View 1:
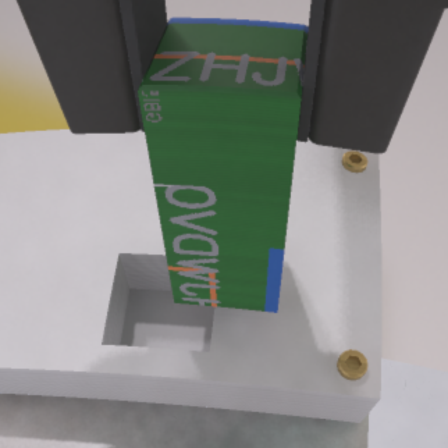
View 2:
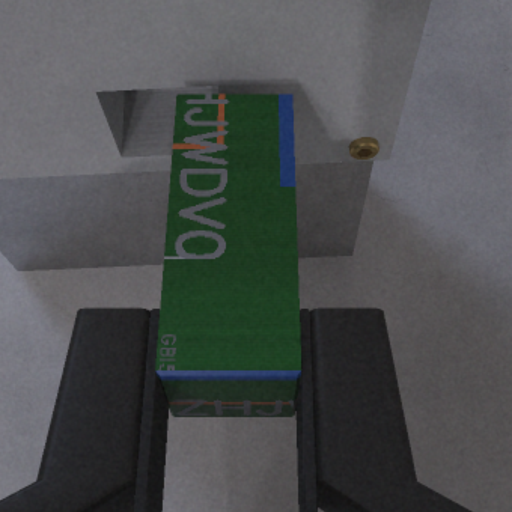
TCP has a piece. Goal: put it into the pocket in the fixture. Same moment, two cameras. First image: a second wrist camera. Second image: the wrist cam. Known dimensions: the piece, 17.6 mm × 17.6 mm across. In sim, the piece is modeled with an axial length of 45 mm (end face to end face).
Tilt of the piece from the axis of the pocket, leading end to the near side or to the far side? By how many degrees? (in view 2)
Far side, 6°
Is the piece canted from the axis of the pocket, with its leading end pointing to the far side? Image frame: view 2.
Yes
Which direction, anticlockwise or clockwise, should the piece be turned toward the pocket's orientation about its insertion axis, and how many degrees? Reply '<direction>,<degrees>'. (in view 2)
anticlockwise,2
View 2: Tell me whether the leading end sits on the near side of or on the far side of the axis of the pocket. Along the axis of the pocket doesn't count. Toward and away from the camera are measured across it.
Near side
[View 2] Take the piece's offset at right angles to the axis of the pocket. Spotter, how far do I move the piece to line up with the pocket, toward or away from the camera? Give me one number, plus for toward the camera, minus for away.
-6.0 mm
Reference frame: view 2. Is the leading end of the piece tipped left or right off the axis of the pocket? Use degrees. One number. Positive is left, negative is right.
-3
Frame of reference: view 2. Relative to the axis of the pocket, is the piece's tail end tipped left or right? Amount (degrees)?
Left, 3°
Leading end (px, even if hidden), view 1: [232, 268]
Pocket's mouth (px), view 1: [162, 299]
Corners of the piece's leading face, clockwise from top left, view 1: [193, 230], [283, 238], [274, 311], [177, 302]
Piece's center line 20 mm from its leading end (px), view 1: [231, 190]
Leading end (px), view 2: [236, 129]
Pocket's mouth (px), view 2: [165, 124]
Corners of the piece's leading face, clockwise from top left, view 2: [180, 93], [289, 93], [285, 161], [189, 161]
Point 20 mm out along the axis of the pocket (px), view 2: [164, 228]
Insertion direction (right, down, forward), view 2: [-0.04, -0.91, 0.40]
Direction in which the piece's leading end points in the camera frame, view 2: [0.00, -0.87, 0.49]
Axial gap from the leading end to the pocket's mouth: 5.0 mm
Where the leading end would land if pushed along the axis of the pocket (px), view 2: [235, 104]
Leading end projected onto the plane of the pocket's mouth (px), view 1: [231, 282]
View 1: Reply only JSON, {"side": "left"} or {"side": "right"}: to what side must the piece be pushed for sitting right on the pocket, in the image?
{"side": "left"}
